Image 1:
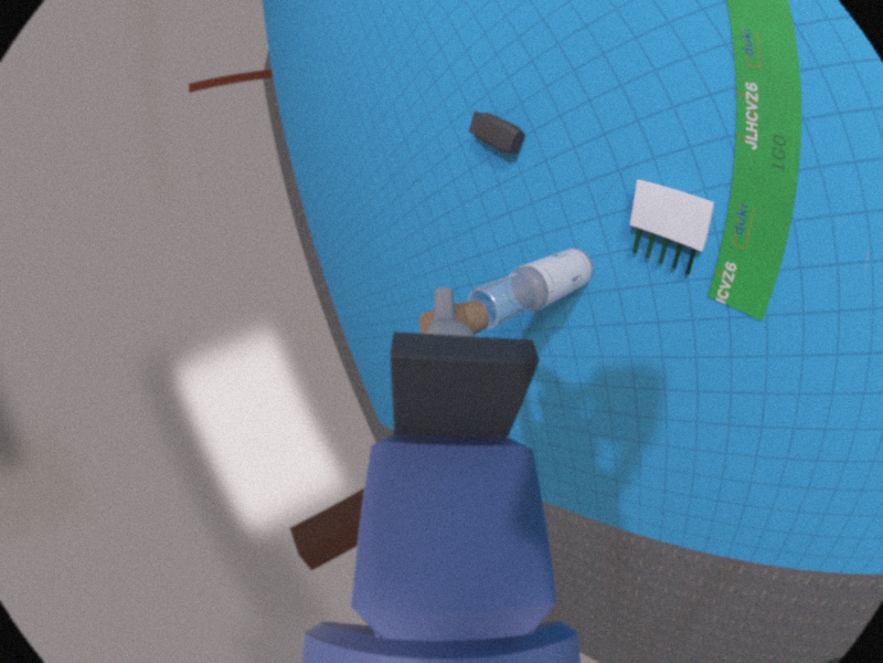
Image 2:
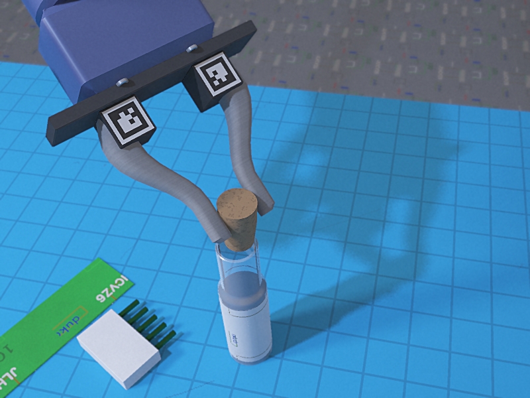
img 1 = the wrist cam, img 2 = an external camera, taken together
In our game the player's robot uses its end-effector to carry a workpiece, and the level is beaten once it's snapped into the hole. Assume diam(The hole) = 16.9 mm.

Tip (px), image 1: (478, 314)
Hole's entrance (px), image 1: (482, 309)
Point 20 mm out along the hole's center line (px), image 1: (447, 324)
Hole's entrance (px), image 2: (236, 245)
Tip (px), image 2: (239, 239)
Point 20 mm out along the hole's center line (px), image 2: (232, 215)
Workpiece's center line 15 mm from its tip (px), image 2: (237, 218)
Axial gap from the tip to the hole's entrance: 2.0 mm
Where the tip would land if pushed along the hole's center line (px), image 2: (239, 242)
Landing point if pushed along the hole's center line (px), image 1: (481, 313)
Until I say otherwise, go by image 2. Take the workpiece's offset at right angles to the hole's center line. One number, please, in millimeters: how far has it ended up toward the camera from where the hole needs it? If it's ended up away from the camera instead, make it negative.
-1.3 mm
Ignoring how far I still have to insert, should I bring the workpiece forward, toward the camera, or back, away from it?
I should bring it forward.
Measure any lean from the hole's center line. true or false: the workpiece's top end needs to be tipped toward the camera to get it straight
false
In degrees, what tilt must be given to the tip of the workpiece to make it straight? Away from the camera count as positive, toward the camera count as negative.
-3°
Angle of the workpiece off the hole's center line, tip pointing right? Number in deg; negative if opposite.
-2
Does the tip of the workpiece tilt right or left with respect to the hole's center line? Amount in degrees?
Left, 2°
